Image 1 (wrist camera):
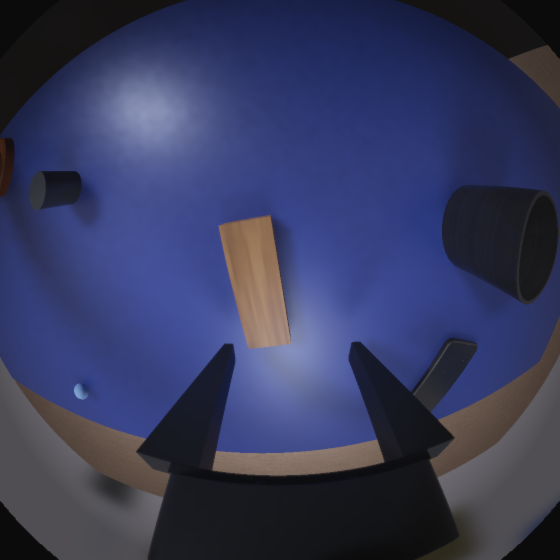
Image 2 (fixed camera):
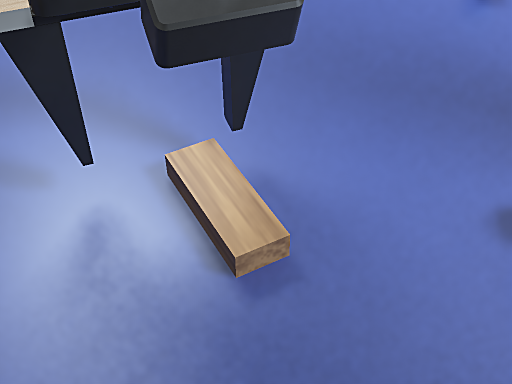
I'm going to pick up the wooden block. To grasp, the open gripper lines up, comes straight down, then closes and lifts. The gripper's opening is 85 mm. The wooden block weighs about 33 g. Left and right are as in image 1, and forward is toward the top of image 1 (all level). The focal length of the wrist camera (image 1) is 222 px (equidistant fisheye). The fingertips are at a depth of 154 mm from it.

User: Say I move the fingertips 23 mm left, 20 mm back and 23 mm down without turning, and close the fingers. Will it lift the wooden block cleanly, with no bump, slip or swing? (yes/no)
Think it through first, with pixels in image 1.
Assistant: Open fingertips: (215, 352) and (313, 353)
Their height above the table: 7 mm
Way in: clear.
Between the pads: nothing. They close 5 mm to the side of it.
Answer: no

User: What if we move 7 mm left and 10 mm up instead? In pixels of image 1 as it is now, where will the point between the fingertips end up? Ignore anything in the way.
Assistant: (284, 362)

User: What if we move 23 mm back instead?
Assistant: (292, 375)

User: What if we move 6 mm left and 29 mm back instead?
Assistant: (283, 380)

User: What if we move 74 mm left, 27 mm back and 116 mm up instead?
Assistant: (154, 512)

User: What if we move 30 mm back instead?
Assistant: (291, 381)

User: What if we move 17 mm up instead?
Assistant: (294, 368)
